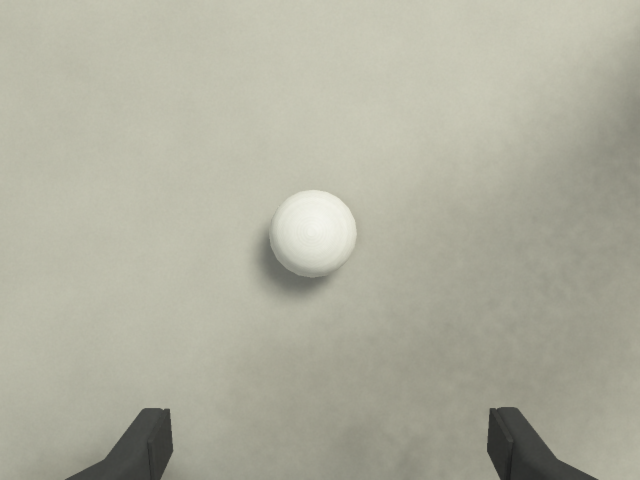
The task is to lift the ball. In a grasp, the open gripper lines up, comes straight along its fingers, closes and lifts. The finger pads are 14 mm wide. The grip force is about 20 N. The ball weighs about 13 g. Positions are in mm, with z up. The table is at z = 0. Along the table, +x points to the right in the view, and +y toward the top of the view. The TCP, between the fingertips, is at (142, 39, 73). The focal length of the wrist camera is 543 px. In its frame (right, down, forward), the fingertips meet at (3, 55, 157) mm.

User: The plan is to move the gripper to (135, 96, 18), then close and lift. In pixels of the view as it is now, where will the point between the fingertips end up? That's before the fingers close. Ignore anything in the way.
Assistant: (311, 237)

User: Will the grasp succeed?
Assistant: Yes

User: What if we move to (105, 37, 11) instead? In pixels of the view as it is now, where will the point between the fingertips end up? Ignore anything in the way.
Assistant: (238, 384)

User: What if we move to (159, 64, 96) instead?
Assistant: (399, 358)

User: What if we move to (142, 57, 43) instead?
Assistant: (329, 349)

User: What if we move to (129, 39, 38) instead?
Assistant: (293, 397)
